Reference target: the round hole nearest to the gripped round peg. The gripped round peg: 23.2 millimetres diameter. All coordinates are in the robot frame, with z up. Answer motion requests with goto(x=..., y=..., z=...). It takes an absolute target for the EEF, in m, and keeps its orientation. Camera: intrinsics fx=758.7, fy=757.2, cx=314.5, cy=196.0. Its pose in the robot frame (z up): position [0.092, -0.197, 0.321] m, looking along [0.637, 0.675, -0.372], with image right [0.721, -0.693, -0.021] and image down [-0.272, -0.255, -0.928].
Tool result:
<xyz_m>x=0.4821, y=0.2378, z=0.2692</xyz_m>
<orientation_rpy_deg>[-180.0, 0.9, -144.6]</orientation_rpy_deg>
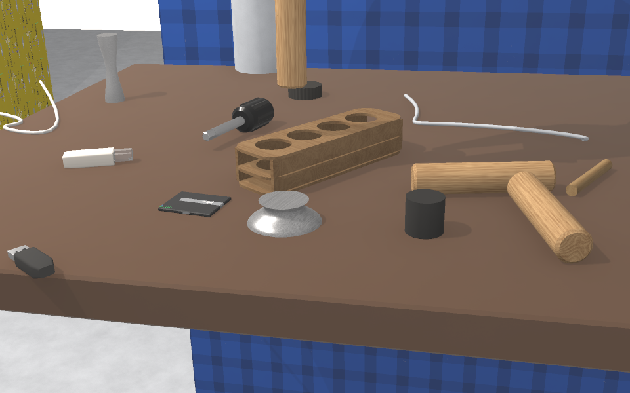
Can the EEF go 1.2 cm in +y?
goto(x=0.4821, y=0.2498, z=0.2692)
